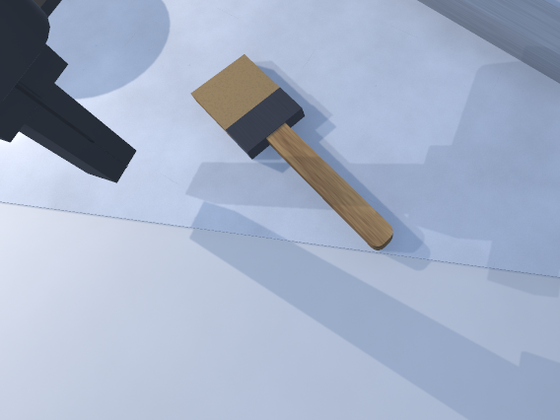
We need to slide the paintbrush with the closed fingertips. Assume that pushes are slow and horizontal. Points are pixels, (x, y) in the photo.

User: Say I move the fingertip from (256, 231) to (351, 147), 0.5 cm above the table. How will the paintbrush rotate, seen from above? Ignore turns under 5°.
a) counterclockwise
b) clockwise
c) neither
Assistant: a
